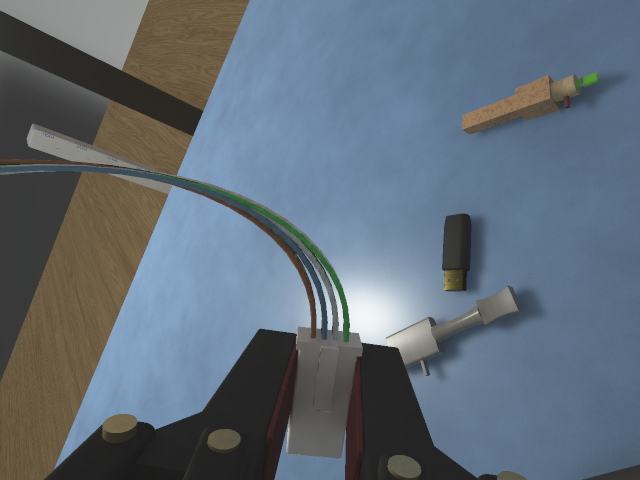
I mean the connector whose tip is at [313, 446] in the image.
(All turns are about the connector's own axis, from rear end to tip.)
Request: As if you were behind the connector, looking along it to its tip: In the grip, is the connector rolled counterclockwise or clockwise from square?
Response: counterclockwise
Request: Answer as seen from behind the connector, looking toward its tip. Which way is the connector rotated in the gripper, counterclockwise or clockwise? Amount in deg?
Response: 6 degrees counterclockwise
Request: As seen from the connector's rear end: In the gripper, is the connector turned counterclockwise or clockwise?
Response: counterclockwise
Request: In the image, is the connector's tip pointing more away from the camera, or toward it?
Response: away
